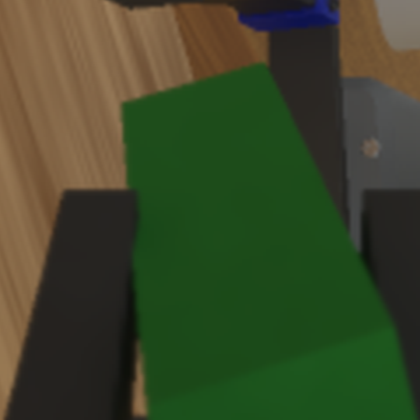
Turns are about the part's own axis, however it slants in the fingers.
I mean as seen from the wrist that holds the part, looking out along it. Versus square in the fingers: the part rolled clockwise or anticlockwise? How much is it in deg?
Anticlockwise, 14.0°
